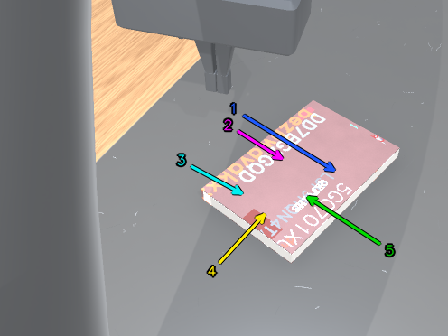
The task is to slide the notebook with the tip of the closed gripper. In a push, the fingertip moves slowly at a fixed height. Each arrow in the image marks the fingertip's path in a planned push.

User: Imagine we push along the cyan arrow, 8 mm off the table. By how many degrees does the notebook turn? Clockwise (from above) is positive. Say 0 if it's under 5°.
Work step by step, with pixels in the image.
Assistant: The push goes from (191, 166) to (241, 193).
In the image, it goes mostly right.
The center of mass is at (303, 172).
The push's line passes below the center of mass.
Pushing right, below the center of mass, turns it counterclockwise.
Answer: -17
